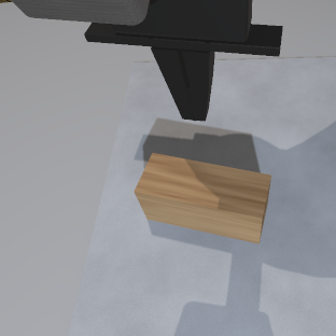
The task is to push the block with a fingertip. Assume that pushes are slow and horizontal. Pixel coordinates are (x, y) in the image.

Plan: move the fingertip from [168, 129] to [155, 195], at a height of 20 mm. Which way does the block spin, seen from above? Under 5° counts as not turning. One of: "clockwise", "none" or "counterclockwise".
counterclockwise
